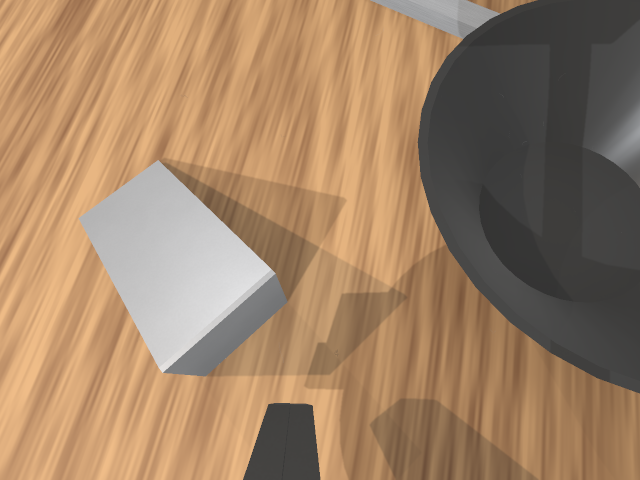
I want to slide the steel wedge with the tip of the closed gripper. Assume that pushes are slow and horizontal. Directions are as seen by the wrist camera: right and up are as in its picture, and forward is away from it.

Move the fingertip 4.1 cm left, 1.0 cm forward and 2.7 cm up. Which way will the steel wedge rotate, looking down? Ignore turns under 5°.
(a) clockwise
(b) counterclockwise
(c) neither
a
